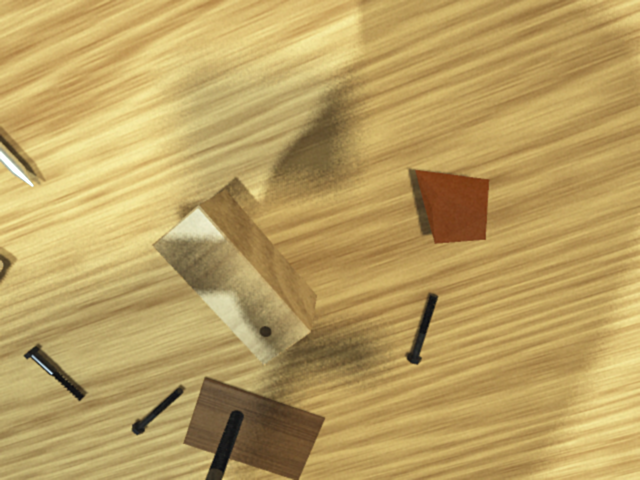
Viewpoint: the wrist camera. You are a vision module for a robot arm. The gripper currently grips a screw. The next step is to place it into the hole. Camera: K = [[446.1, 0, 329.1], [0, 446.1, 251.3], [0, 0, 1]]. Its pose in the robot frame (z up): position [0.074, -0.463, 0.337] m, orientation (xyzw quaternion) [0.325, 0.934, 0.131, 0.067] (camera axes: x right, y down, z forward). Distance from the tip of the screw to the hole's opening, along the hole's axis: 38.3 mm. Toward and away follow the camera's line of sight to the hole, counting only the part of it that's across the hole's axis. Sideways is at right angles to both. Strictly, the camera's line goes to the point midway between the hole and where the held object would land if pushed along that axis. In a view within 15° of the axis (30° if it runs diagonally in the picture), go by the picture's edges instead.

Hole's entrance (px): (265, 331)
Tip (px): (237, 414)
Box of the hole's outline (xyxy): [259, 326, 271, 337]
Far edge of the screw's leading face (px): (235, 419)
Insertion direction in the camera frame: [0.04, -0.29, 0.96]
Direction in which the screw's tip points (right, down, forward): [0.09, -0.42, 0.90]
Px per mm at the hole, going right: 3.4
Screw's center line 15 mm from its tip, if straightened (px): (217, 468)
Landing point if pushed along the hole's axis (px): (268, 331)

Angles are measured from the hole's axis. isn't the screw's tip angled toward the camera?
yes

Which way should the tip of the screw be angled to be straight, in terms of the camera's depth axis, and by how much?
Away from the camera, 8°

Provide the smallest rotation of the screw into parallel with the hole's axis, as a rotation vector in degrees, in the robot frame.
[5, -7, 0]

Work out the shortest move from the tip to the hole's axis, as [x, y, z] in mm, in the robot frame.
[0.7, -0.5, 0.0]

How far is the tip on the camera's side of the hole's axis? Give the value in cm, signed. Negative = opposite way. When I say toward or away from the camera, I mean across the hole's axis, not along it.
+0.03

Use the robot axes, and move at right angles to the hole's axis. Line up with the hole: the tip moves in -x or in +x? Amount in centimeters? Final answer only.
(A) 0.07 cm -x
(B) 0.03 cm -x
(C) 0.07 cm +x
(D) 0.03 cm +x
C

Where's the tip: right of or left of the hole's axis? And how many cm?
Right, 0.08 cm

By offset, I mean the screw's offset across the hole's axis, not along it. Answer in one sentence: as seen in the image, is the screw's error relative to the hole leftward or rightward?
Its error is rightward.

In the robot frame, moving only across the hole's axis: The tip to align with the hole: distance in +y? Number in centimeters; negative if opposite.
-0.05
